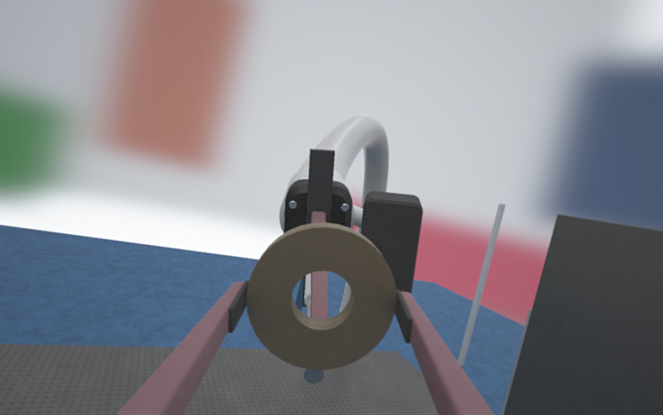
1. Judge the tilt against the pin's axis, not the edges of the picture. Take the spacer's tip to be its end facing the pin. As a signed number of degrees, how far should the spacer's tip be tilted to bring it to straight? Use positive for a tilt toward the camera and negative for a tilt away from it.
+7°

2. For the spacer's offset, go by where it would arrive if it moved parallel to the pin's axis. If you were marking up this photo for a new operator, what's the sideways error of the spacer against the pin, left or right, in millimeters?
Right, 2.4 mm

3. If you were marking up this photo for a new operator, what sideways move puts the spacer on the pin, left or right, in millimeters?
Left, 2.4 mm

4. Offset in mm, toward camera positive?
30.1 mm
